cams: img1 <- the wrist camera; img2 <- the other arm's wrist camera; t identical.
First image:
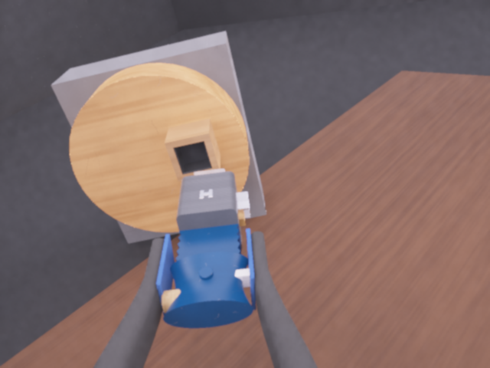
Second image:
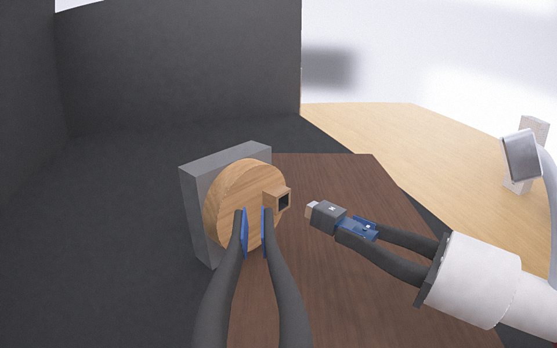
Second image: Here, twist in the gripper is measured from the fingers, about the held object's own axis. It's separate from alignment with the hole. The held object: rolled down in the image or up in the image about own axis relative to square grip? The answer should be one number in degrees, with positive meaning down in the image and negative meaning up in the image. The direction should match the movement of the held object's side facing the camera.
3
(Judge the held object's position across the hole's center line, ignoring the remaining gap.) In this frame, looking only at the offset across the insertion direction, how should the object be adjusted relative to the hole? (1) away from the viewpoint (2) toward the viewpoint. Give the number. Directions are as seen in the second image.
2
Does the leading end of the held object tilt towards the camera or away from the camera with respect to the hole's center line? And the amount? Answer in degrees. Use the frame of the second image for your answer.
Towards, 1°
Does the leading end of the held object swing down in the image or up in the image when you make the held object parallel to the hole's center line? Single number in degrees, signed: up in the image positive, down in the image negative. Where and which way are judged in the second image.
-2
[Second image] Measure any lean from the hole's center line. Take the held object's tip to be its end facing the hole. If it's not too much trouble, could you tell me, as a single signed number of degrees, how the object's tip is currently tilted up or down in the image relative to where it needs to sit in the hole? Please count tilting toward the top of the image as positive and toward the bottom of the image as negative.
+2°
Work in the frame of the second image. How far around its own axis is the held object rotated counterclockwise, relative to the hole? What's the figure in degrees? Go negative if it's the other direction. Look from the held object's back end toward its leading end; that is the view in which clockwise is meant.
-6
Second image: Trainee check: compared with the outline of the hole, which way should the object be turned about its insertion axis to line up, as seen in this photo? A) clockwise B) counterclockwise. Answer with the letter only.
B
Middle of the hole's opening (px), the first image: (193, 158)
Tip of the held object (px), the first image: (211, 182)
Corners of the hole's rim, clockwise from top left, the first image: (174, 148), (203, 142), (210, 167), (183, 173)
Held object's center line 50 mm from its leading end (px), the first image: (209, 269)
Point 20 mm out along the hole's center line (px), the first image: (190, 180)
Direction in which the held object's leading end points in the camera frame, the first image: [-0.06, -0.55, 0.83]
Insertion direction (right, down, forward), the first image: [-0.05, -0.52, 0.85]
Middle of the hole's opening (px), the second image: (283, 202)
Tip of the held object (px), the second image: (309, 208)
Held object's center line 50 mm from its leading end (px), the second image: (356, 231)
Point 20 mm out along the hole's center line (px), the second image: (300, 210)
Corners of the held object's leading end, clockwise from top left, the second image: (306, 204), (313, 200), (311, 211), (304, 216)
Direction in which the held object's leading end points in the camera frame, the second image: [-0.75, -0.33, 0.57]
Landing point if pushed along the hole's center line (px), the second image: (289, 199)
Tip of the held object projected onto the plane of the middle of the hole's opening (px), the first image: (212, 156)
